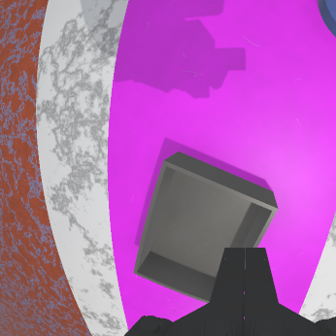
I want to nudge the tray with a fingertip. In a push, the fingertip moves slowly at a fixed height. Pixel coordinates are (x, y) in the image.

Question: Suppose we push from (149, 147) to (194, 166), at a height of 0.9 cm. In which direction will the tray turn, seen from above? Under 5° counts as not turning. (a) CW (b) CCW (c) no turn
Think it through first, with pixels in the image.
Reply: In the image, it goes mostly right.
The center of mass is at (201, 231).
The push's line passes above the center of mass.
Pushing right, above the center of mass, turns it clockwise.
Answer: a
